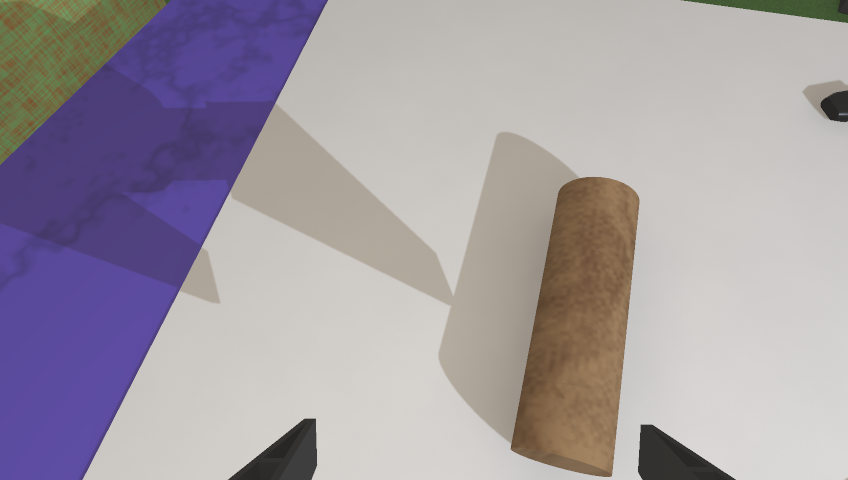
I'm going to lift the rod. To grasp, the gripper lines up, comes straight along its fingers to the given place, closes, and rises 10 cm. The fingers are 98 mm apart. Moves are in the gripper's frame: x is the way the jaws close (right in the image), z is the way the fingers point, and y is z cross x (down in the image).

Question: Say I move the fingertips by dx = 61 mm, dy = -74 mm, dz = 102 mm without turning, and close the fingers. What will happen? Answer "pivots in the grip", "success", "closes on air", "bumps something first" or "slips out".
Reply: success
